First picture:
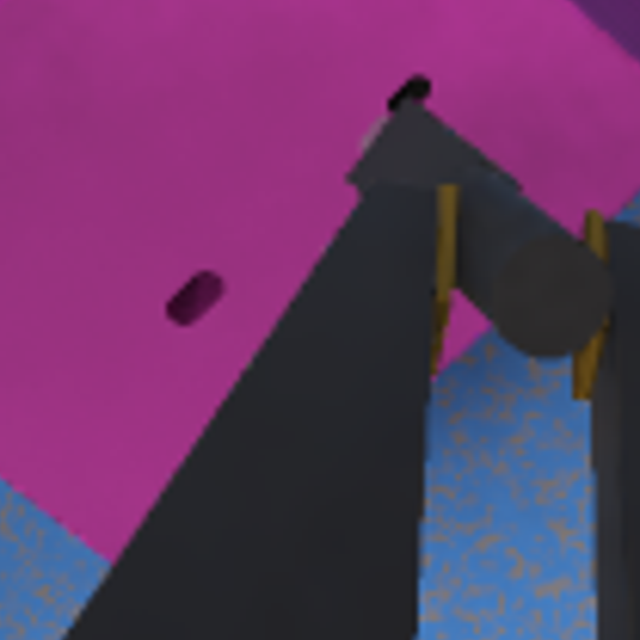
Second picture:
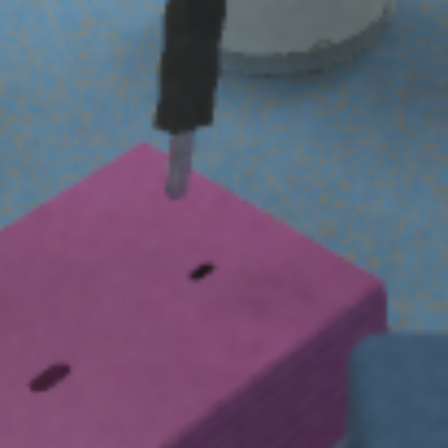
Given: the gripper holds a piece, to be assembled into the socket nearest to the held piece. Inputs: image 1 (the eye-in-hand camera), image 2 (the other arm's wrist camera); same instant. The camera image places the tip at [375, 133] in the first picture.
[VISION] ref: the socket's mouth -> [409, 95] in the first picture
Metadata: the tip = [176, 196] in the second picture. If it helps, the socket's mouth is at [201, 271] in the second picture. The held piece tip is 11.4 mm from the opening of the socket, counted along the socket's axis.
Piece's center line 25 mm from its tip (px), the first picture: [426, 180]
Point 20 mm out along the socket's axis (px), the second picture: [184, 153]
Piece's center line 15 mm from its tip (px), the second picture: [187, 89]
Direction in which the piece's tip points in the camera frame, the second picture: [-0.11, 0.95, 0.30]
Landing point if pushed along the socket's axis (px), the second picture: [186, 262]
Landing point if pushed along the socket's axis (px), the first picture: [382, 72]
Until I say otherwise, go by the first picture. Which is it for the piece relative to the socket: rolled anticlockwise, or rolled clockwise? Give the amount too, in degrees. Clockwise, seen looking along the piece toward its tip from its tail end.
Hard to tell from this view: probably between 5° clockwise and 29° anticlockwise. A closer look or another angle would help.
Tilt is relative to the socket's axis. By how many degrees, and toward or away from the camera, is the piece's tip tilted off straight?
19 degrees, away from the camera.
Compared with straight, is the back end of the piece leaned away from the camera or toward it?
Toward the camera
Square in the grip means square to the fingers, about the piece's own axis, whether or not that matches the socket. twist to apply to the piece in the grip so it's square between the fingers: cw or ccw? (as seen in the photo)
ccw
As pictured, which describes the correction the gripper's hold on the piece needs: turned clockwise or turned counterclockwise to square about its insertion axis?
It needs to be turned counterclockwise.
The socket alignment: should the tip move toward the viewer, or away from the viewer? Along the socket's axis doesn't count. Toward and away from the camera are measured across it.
Away
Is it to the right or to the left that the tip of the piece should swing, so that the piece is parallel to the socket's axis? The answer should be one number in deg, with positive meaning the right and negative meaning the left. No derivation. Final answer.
9
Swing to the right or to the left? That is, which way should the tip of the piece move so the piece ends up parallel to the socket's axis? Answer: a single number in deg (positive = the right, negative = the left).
9
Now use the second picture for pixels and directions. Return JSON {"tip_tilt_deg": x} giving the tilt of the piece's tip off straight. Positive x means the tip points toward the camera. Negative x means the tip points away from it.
{"tip_tilt_deg": 16}
